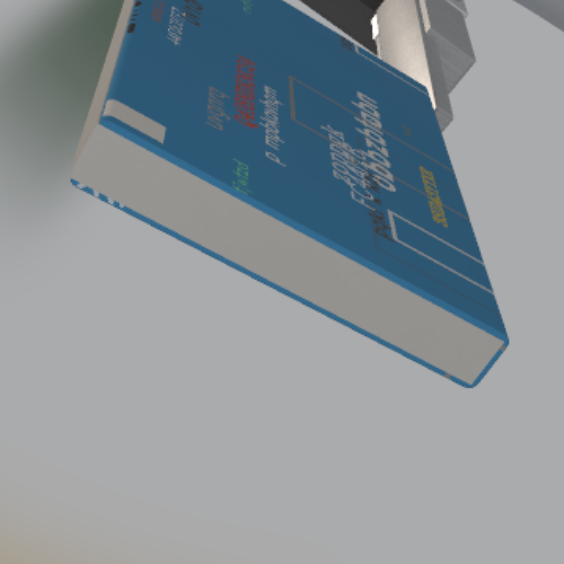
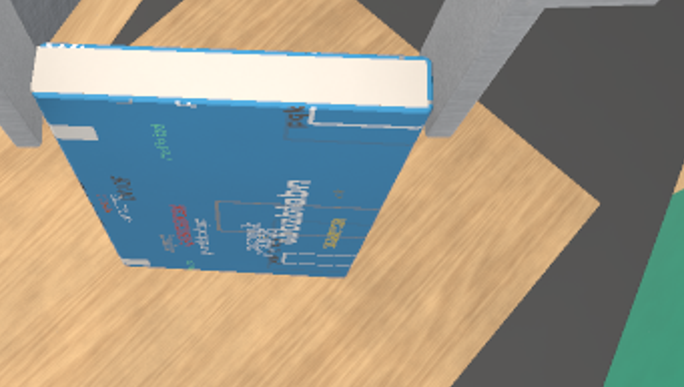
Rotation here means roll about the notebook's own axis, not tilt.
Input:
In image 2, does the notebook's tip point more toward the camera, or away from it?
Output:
Away

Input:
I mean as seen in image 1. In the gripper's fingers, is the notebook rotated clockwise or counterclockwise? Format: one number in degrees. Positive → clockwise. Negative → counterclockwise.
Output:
-4

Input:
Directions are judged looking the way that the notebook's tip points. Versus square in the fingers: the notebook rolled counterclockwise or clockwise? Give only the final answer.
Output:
Clockwise
